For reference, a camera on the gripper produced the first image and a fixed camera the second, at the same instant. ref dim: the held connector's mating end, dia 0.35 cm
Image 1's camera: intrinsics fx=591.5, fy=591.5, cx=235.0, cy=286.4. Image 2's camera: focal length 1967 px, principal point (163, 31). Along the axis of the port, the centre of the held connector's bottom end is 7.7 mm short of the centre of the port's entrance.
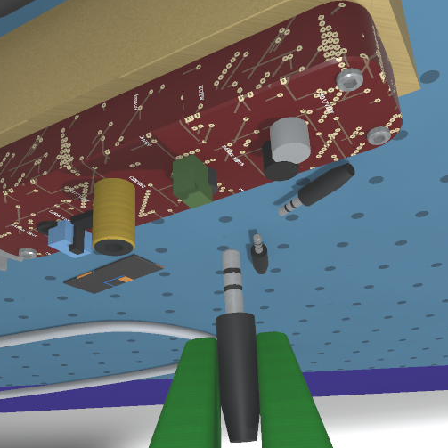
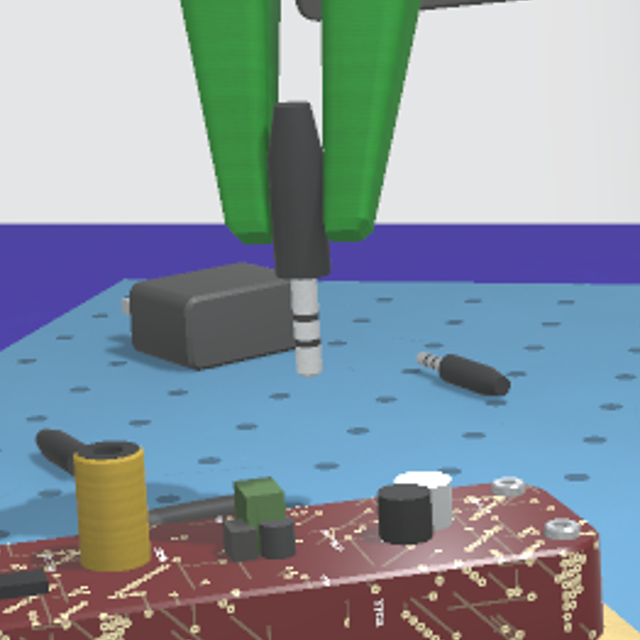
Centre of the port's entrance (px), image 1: (113, 247)
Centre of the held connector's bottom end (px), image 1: (230, 251)
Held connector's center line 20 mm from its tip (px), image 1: (237, 348)
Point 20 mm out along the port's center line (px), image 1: (112, 333)
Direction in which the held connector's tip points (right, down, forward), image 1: [-0.06, -0.94, 0.33]
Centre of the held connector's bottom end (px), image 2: (309, 374)
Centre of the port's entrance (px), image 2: (108, 450)
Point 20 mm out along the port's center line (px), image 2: (98, 303)
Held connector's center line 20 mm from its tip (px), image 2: (300, 229)
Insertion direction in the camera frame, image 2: [0.06, 0.99, 0.08]
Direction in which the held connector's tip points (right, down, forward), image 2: [0.07, 0.99, 0.11]
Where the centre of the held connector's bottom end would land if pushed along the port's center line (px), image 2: (313, 430)
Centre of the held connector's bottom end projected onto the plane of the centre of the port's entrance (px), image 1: (228, 217)

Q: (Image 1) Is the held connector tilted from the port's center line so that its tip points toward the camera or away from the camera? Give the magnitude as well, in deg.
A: Toward, 2 degrees

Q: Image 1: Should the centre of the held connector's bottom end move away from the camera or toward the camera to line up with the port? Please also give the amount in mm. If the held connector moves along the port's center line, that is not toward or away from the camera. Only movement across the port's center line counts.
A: Away, 14 mm
